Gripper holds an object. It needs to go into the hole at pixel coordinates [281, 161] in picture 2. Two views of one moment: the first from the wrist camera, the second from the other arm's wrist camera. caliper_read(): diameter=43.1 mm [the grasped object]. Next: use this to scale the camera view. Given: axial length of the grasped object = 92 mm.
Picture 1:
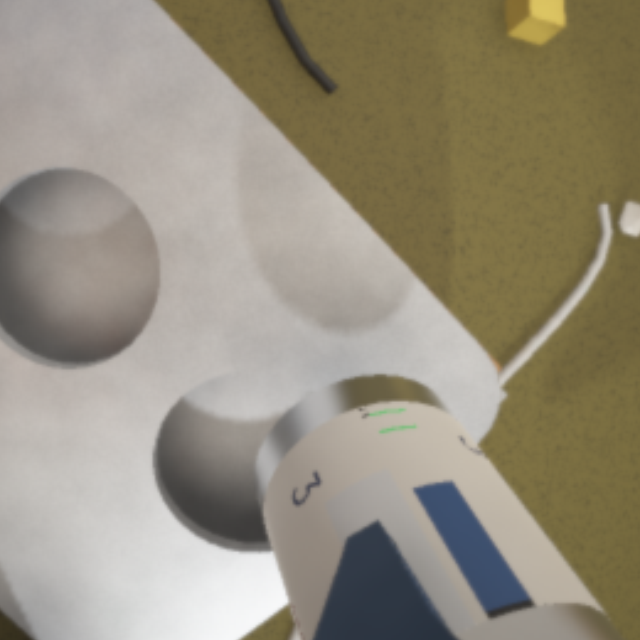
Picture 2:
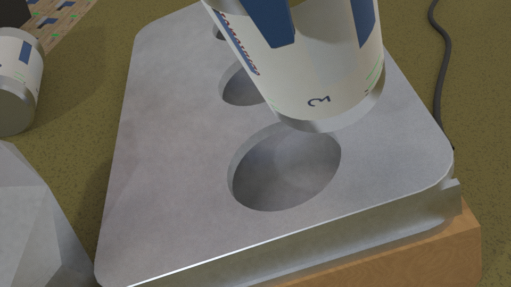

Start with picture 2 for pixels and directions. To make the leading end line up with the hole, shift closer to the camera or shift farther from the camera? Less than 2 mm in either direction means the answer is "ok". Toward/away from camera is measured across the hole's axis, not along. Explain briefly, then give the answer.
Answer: Picture 2: leading end at [323, 81], hole at [281, 161]
Picture 1: leading end at [355, 459], hole at [252, 466]
Let g be the gap along the axis, d the offset away from picture 2's camera, and s the offset to the right in picture 2
s ≈ 27.2 mm
In picture 2 it looks 19.4 mm out along the axis: 0.71 g + 0.7 d - 0.07 s = 19.4
In picture 1 it looks -3.7 mm out along the axis: 0.38 g - 0.55 d - 0.74 s = -3.7
Solving: g = 35.4 mm, d = -5.4 mm
Answer: Farther
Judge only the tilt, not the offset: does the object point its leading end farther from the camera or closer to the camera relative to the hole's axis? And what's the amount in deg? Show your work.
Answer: If it were straight, the object would be seen about 53° from end-on
It's seen about 33° from end-on
Its back end leans 53 - 33 = 20° closer to the camera, so its leading end points farther from the camera
Answer: 20 degrees farther
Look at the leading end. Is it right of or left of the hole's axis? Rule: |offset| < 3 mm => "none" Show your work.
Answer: Leading end at [323, 81], hole at [281, 161]
Gap along the axis ≈ 35.6 mm
Pushed straight in, it lands at [345, 146]
Its miss has a component of 64.7 px right
Scale that way ≈ 2.38 px/mm
Offset = 64.7 / 2.38 = 27.2 mm
Answer: Right
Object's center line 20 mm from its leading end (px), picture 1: [387, 520]
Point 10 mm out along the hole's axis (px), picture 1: [250, 481]
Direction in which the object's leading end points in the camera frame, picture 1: [-0.21, -0.27, 0.94]
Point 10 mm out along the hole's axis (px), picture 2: [274, 146]
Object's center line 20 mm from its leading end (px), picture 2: [312, 49]
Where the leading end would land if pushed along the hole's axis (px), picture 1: [342, 408]
